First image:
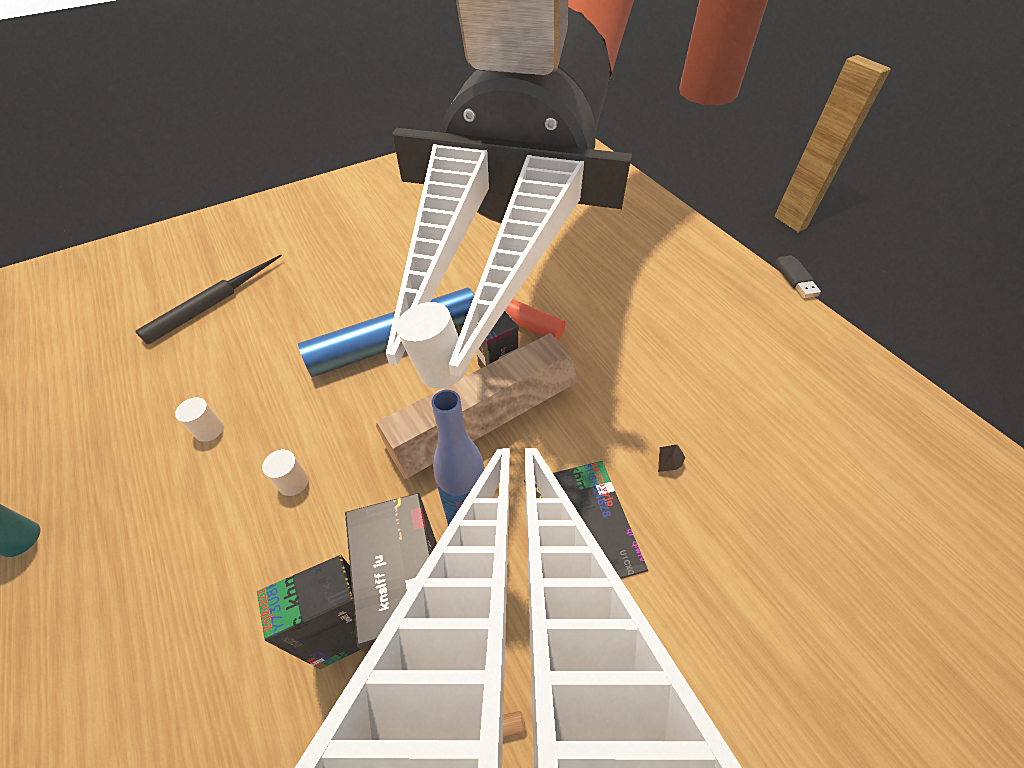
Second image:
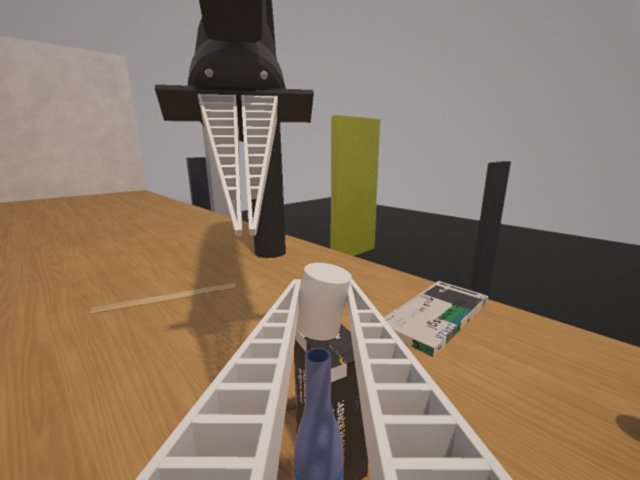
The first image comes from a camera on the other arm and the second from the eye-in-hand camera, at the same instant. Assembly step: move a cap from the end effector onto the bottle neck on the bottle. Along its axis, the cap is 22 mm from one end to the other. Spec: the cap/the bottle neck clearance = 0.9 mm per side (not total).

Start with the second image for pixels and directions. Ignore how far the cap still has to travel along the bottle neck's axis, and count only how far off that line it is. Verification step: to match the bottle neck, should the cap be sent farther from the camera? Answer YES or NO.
YES

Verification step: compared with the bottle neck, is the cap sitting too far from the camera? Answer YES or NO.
NO

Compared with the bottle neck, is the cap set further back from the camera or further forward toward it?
Further forward

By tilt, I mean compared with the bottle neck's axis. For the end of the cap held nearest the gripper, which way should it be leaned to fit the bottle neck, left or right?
left
